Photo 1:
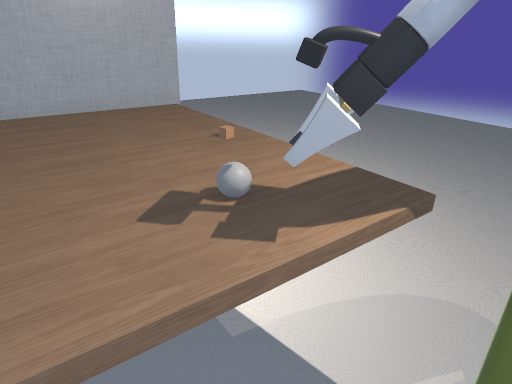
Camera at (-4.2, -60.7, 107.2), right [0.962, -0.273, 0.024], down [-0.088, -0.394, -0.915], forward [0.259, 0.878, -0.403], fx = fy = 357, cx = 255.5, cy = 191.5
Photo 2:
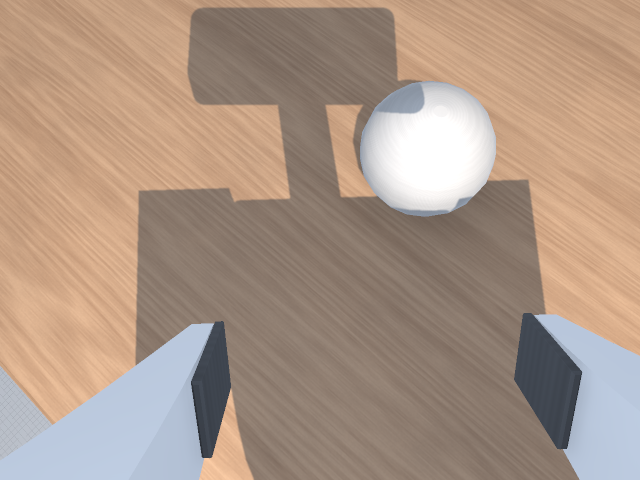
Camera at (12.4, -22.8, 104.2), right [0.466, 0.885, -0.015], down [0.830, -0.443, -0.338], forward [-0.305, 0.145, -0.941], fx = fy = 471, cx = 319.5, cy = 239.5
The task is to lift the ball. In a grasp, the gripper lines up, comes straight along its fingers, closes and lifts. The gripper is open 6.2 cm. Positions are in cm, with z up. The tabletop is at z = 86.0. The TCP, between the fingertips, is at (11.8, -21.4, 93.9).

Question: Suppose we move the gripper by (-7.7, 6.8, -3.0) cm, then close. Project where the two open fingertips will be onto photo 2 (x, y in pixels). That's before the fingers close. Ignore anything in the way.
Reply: (335, 67) and (515, 61)

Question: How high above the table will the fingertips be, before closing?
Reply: 5.0 cm

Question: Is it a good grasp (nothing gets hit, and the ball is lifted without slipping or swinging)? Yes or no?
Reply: No

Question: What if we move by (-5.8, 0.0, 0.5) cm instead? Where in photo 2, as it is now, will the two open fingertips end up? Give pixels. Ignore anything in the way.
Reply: (125, 134) and (383, 127)

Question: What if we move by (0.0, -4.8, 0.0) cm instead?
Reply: (10, 468) and (320, 460)
